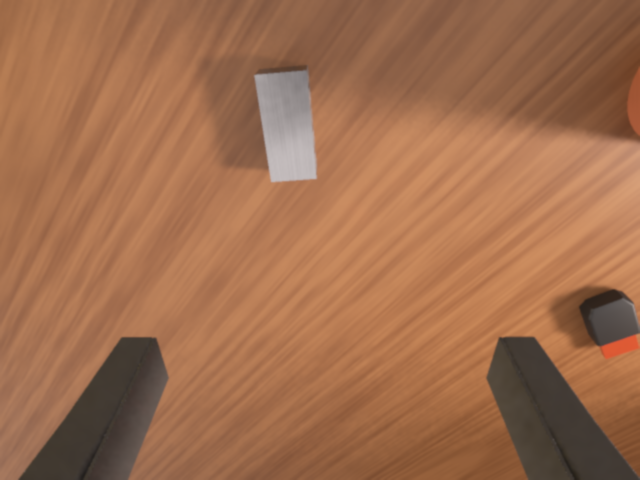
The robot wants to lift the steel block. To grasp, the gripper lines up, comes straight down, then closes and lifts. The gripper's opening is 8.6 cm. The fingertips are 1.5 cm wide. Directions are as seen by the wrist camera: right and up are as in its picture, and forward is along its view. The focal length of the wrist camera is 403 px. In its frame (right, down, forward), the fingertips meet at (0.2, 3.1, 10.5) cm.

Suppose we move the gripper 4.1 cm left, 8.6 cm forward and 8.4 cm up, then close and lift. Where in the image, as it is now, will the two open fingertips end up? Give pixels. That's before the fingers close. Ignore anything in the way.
(147, 127) and (328, 126)

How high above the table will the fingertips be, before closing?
1.0 cm

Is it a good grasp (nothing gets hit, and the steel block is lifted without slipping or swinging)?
Yes

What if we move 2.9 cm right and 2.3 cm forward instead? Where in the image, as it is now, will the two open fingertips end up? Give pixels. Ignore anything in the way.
(282, 337) and (553, 336)
